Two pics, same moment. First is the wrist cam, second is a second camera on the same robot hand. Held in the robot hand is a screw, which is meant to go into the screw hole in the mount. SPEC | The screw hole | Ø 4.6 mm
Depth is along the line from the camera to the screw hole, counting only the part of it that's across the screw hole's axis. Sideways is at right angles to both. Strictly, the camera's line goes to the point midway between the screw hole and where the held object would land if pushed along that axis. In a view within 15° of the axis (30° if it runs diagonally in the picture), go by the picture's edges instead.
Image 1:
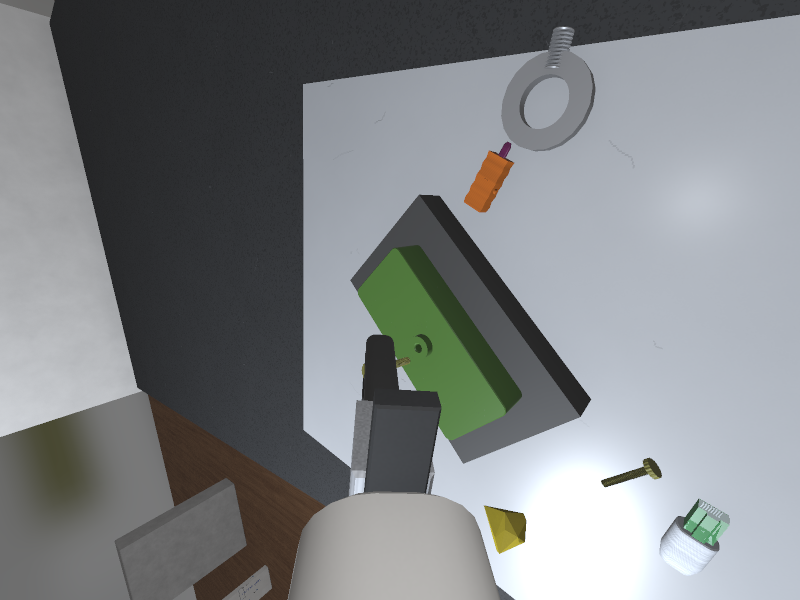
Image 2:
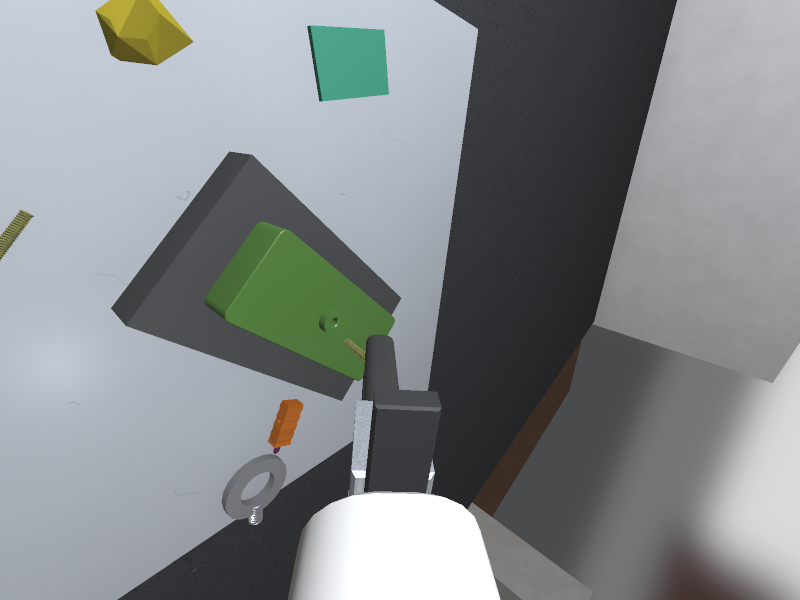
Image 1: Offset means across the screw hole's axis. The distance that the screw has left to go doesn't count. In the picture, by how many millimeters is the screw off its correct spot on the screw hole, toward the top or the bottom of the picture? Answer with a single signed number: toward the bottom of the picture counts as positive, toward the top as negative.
+3.6 mm

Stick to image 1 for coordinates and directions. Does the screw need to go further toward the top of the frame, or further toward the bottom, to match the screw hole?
Further toward the top

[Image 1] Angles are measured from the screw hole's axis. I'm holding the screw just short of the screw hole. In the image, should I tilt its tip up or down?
Up

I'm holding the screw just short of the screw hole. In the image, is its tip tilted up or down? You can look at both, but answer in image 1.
Down

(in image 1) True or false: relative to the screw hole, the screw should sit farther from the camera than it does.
True

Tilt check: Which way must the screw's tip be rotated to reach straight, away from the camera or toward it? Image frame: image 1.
The tip must be rotated 6° toward the camera.
